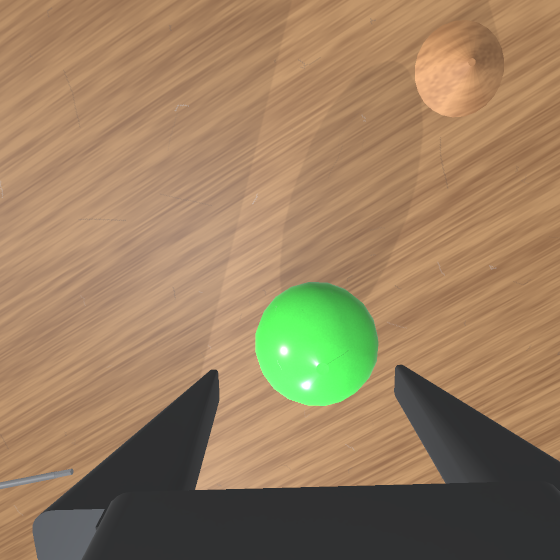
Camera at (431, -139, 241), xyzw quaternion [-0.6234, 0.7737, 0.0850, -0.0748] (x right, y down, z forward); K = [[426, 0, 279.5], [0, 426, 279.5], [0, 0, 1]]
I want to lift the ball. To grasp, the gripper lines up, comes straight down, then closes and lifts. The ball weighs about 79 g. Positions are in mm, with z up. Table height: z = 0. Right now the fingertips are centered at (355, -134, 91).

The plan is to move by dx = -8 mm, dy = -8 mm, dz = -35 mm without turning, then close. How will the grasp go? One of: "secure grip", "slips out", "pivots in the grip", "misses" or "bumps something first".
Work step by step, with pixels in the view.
Open fingertips: (250, 362) and (394, 358)
Their height above the table: 56 mm
Way in: clear.
The fingers overlap it by 7 mm from their tips.
They meet a corner or a slope.
That's too steep for friction to hold.
Answer: slips out

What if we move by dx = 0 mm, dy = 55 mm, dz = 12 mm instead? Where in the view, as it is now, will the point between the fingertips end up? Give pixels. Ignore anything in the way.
(160, 427)

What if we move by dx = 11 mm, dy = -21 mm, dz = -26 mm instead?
(344, 321)
